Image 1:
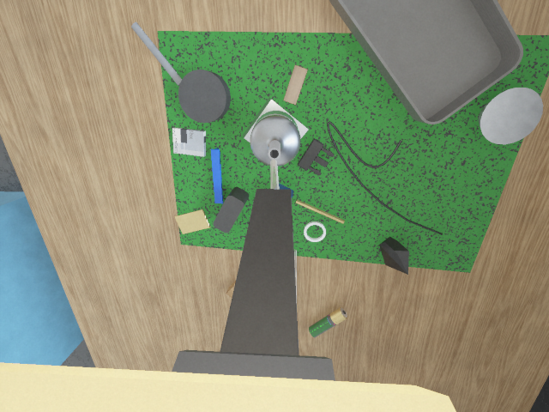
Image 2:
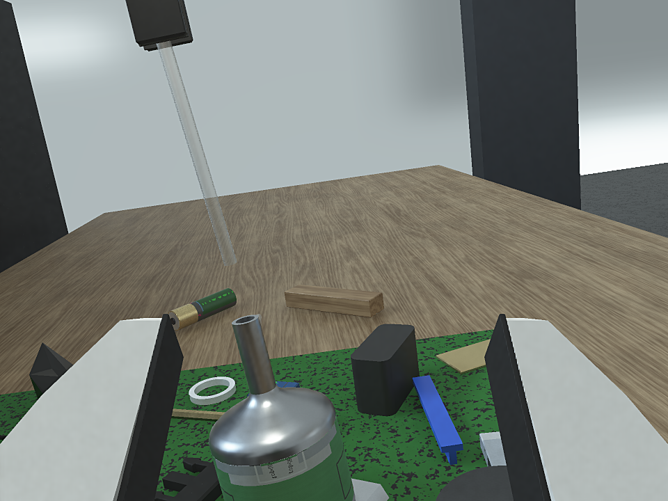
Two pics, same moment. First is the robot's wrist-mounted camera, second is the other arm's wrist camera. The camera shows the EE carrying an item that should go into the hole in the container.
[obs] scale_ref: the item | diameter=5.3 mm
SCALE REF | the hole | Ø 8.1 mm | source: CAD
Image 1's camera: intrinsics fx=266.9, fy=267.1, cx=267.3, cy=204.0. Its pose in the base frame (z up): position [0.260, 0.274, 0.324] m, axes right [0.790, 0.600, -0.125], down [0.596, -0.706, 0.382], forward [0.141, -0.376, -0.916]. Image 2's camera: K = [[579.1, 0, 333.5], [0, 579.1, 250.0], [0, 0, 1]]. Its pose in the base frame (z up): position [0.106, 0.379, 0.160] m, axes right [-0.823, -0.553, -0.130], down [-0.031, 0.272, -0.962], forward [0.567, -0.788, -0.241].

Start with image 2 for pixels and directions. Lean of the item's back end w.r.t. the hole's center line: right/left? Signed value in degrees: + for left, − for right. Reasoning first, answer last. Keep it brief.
Tip at (230, 263)
50 mm back along its center line: (194, 142)
If it were straight, that would be at (199, 141)
The difference has a component of 5.2 px left
At about 2.61 px/mm, that's 5.2 / 2.61 = 2.0 mm
Its back end leans asin(2.0 / 50) = 2° that way, so its tip points right
Final answer: 2
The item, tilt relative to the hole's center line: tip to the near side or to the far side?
Far side
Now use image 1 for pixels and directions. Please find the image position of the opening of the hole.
(274, 153)
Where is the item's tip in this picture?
(273, 162)
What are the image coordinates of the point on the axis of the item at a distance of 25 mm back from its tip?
(274, 170)
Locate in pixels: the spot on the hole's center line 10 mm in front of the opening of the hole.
(274, 157)
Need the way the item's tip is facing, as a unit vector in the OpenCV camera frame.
[0.01, -0.39, 0.92]
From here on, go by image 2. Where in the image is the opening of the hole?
(245, 319)
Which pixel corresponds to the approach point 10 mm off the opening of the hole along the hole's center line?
(239, 296)
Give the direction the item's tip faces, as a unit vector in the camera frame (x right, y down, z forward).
[0.24, 0.94, 0.24]
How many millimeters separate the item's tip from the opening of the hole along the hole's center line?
24.2 mm
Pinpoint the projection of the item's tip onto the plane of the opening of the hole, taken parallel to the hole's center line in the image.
(245, 319)
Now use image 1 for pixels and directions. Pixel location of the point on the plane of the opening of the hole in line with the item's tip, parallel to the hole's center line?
(274, 154)
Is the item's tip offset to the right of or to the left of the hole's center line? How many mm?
0.1 mm right
